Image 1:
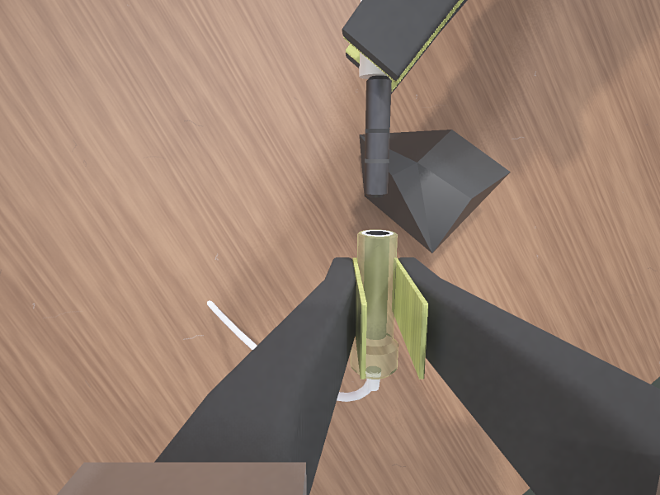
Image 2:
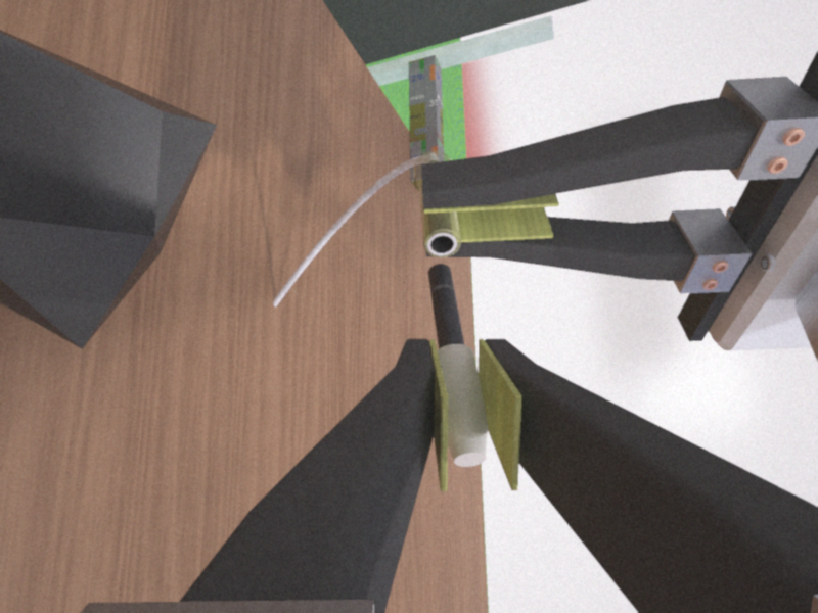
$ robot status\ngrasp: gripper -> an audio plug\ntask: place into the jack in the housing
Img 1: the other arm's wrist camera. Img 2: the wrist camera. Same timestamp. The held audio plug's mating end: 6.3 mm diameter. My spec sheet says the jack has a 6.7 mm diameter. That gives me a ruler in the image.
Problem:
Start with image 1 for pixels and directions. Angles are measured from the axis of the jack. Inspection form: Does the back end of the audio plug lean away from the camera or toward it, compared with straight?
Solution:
The back end leans 2° toward the camera.

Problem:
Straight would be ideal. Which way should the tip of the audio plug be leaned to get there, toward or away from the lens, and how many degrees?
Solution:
Toward the lens, 2°

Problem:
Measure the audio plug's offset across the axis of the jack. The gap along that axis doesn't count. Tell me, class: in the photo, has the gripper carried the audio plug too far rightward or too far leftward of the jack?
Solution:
It has carried it too far leftward.

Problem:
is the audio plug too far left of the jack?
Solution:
yes

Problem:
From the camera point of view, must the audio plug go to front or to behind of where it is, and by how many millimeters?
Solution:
To front, 1.5 mm

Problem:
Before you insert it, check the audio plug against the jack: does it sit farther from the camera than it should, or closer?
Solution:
Farther

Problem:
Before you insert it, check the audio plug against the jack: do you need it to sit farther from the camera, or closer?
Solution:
Closer
